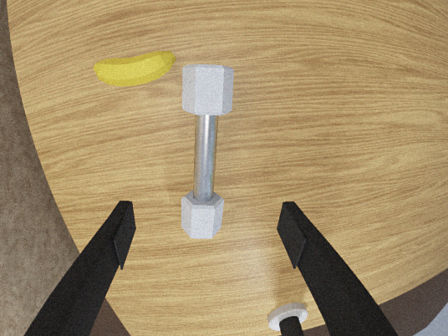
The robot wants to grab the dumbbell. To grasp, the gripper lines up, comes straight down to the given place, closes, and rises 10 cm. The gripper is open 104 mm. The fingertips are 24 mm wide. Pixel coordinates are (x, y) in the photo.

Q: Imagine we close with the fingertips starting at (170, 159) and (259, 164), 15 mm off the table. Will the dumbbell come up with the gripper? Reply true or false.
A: true
